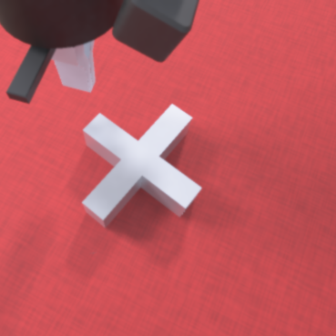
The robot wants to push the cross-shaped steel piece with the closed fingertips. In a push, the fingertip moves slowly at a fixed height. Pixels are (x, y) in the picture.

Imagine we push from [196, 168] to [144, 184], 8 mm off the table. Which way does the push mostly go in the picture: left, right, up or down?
left

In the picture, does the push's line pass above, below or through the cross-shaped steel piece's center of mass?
Below it

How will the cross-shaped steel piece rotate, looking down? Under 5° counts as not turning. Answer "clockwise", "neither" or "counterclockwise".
clockwise
